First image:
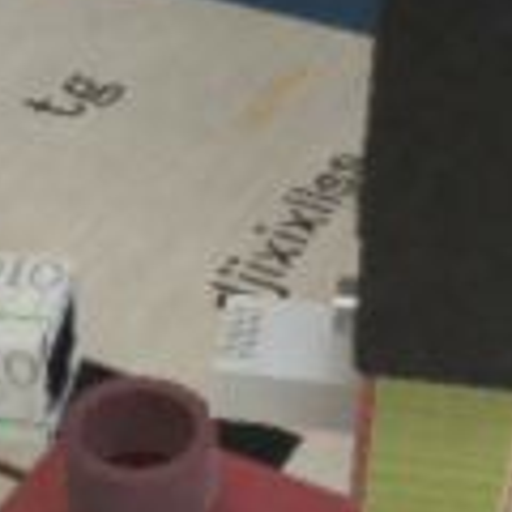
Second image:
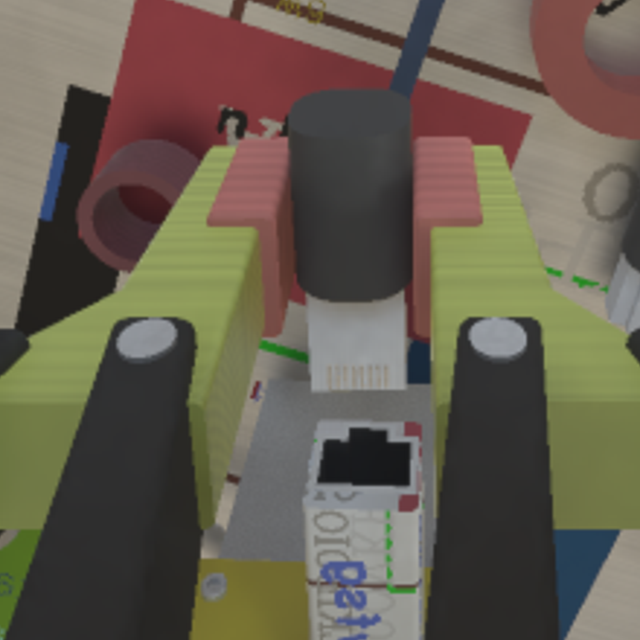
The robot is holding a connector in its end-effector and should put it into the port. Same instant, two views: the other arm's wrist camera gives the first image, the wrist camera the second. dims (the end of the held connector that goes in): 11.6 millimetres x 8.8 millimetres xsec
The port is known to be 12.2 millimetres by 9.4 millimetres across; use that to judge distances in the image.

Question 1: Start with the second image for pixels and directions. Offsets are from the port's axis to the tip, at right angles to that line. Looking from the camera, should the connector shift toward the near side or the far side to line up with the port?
Far side
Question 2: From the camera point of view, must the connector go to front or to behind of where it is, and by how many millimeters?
To behind, 2.1 mm
